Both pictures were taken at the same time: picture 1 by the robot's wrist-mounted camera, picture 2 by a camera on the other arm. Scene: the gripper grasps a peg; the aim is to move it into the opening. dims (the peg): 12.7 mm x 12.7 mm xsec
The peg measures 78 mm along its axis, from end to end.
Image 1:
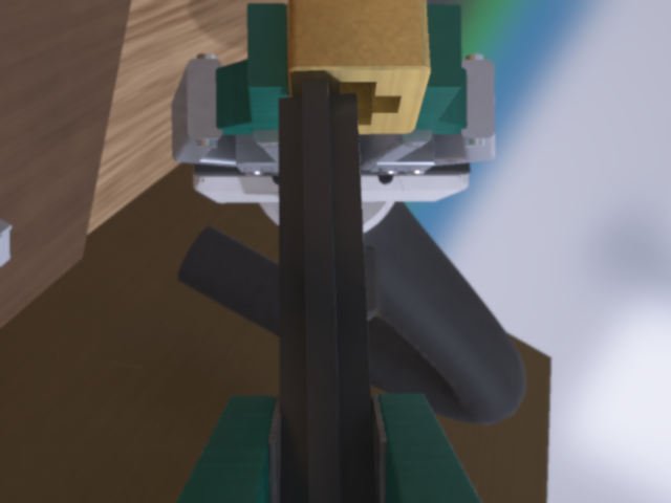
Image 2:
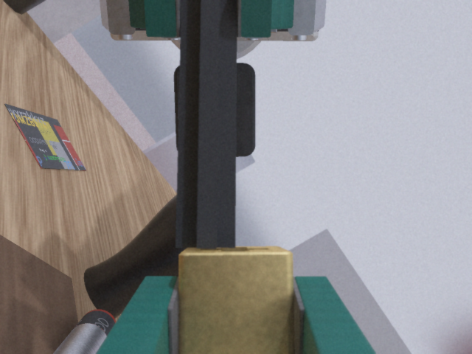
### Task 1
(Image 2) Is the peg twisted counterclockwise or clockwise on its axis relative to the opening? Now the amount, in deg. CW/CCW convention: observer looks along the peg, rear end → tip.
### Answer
counterclockwise, 5°

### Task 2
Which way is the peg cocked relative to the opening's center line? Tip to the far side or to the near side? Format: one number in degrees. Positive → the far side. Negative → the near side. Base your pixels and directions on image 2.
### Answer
-1

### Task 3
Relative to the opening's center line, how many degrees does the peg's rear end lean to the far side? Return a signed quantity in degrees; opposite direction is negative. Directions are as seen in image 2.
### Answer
1

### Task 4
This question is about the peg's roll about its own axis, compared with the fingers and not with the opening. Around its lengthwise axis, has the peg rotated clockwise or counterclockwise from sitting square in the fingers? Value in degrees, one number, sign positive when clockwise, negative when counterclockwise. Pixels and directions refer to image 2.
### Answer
-5

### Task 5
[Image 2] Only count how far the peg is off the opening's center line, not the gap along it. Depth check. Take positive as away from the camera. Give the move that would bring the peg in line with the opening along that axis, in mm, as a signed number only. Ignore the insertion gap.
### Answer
-1.7

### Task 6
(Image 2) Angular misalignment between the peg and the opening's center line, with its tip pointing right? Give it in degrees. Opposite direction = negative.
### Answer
-1

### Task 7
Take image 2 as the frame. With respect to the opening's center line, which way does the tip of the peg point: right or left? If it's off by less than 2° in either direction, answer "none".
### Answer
none

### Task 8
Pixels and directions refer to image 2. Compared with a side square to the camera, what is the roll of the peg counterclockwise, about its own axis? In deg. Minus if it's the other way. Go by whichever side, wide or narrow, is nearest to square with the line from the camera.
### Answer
3
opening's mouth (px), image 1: (356, 105)
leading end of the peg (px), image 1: (318, 101)
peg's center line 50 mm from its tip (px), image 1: (326, 416)
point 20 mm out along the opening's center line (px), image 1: (359, 218)
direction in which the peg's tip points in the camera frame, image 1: [-0.03, -0.95, 0.30]
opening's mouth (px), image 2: (234, 249)
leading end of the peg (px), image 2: (205, 247)
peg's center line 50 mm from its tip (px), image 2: (208, 26)
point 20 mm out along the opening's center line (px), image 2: (233, 155)
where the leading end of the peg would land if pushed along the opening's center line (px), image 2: (205, 249)
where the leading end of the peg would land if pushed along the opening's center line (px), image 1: (318, 100)
